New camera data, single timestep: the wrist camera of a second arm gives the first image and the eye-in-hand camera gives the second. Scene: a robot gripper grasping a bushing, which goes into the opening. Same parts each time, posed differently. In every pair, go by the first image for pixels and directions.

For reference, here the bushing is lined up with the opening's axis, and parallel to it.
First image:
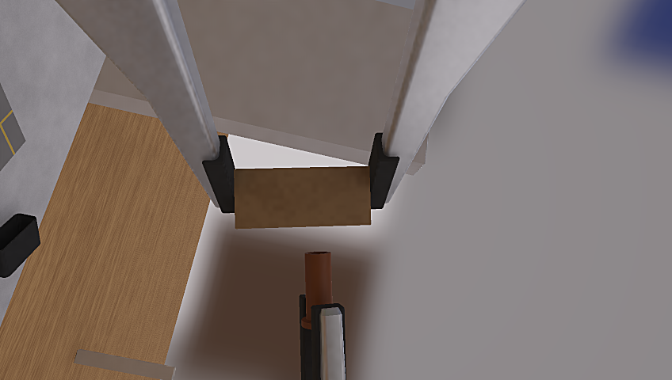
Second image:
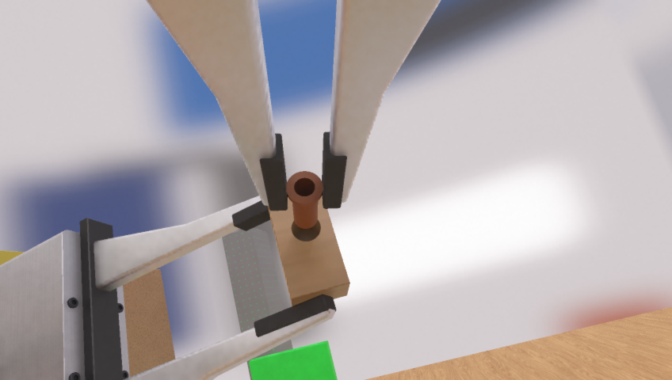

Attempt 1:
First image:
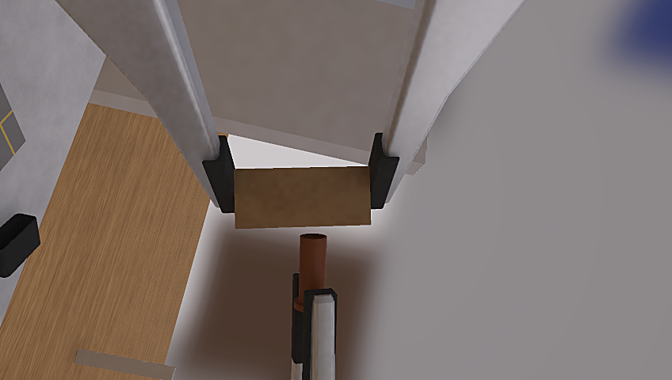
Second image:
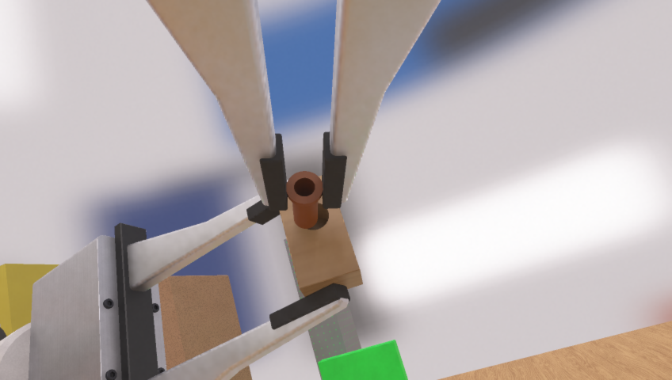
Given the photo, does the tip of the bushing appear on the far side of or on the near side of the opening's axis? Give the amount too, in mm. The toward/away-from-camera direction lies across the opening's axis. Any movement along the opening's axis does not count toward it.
Near side, 3.1 mm
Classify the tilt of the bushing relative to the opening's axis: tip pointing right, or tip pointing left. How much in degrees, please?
Right, 3°

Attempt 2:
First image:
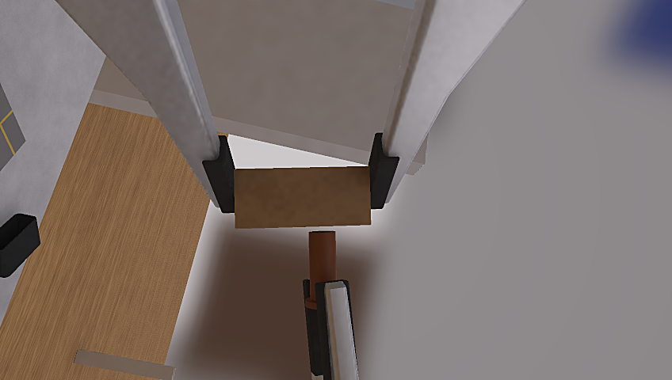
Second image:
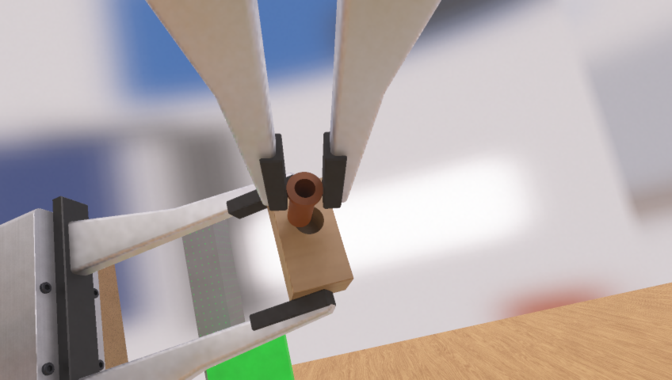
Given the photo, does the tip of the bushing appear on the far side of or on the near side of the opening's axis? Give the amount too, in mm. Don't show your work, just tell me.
Near side, 3.5 mm
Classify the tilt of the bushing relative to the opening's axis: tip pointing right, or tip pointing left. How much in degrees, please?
0°

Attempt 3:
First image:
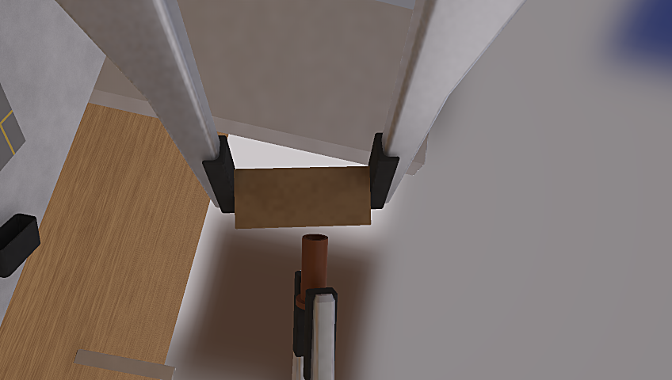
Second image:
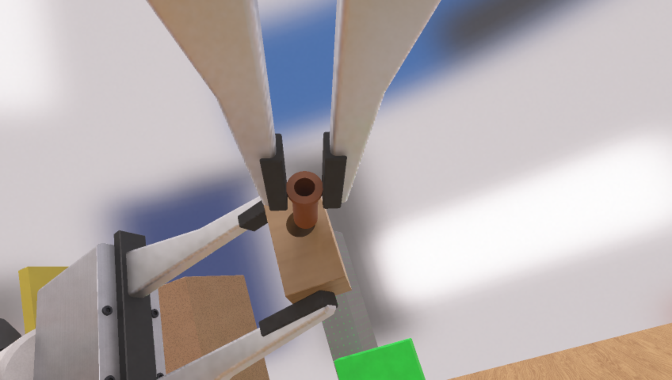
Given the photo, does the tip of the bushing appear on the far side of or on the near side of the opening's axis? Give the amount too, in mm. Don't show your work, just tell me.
Far side, 2.8 mm
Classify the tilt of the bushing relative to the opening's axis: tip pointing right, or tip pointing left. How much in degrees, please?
Right, 3°

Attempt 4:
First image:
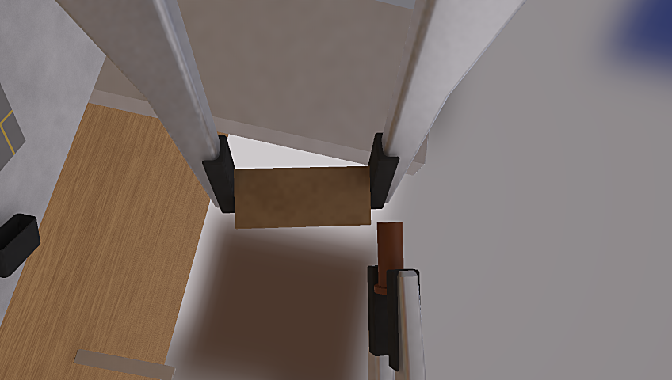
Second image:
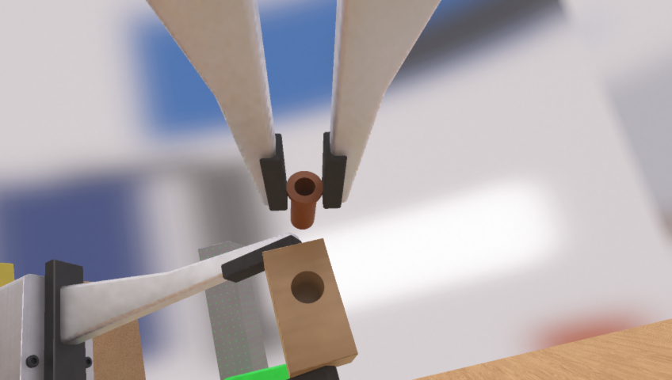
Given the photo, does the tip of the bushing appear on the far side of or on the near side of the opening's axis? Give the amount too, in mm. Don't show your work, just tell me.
Far side, 7.6 mm
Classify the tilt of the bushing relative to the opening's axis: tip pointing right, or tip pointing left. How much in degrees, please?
0°
